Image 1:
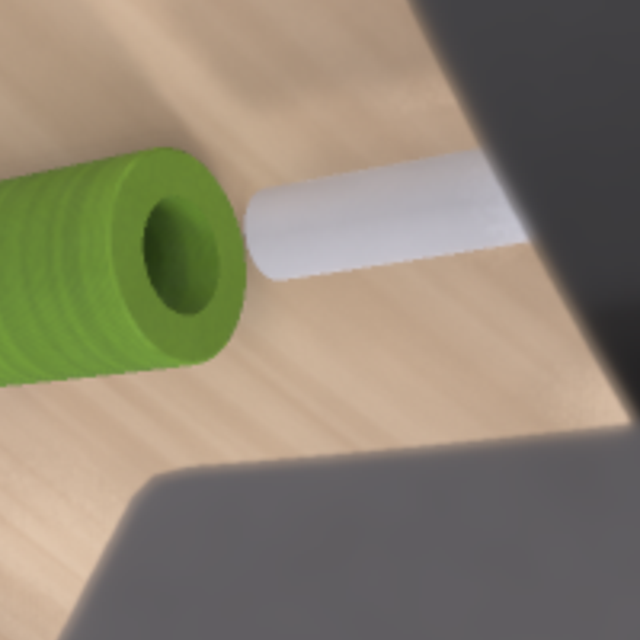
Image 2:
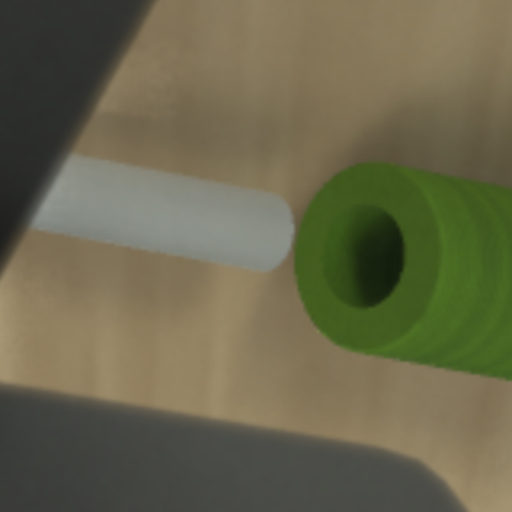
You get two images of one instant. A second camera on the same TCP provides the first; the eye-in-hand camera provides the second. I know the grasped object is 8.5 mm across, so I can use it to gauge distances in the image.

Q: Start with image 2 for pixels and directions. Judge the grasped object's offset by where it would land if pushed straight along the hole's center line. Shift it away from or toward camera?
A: Toward

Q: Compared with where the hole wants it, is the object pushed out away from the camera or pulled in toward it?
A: Pushed out

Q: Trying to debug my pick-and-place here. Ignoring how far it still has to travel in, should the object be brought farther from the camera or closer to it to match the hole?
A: Closer
